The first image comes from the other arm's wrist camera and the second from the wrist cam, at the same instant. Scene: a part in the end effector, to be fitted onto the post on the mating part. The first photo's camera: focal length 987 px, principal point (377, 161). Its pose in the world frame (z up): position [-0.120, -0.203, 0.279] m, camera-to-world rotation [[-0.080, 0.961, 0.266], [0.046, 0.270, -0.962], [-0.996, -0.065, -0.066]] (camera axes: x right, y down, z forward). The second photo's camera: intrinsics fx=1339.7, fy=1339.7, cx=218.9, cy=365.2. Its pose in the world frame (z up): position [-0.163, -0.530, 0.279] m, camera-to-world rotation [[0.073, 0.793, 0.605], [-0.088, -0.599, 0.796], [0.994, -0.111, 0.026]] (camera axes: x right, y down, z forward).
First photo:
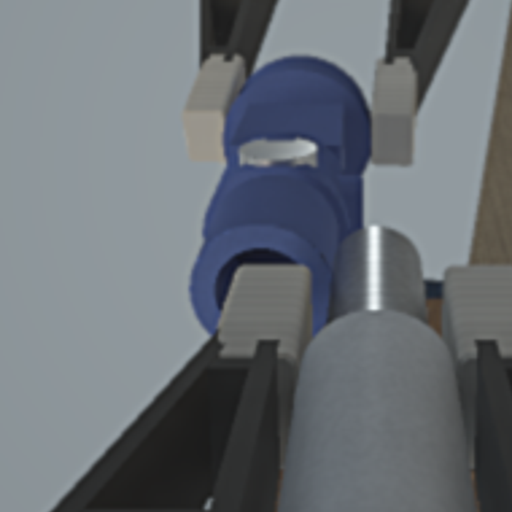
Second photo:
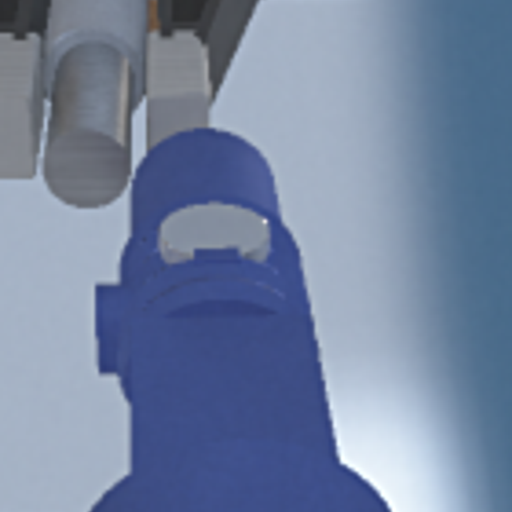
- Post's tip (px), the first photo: (377, 268)
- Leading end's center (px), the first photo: (261, 292)
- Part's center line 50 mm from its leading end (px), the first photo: (286, 189)
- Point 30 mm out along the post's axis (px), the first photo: (377, 204)
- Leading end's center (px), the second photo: (203, 193)
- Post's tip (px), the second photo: (86, 169)
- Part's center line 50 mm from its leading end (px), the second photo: (220, 381)
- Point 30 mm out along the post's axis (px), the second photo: (78, 272)
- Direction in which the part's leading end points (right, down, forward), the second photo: [-0.05, -0.58, 0.81]
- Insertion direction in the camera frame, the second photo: [-0.04, -0.59, 0.81]
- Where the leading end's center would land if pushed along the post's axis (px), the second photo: (202, 192)
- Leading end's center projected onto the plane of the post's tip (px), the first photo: (261, 293)

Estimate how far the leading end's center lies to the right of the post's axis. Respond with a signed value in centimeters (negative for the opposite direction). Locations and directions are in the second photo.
1.8

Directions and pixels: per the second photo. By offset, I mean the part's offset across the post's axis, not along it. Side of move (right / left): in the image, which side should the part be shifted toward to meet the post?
Left

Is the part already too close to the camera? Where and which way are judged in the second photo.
No

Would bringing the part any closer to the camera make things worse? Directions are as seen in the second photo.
No

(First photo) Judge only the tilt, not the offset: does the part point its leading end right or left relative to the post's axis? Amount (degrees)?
Right, 1 degree
